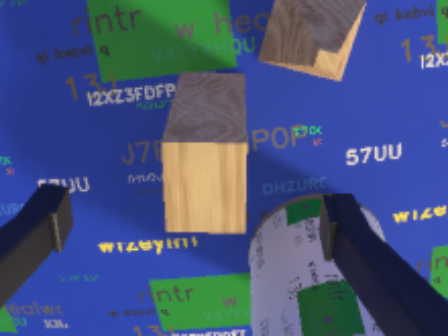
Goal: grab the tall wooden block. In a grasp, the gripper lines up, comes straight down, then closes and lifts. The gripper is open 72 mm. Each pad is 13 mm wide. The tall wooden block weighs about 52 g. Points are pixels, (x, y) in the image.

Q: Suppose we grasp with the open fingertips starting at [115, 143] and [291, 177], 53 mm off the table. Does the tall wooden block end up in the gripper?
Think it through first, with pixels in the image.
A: Way in: clear.
The fingers overlap it by 21 mm from their tips.
Width at the pads: 32 mm
Once gripped, the pads press on it about 5° from head-on.
Weight: about 52 g
Center of mass: [209, 144], 1 mm horizontally from the middle of where it's gripped
The pads can hold that.
Answer: Yes
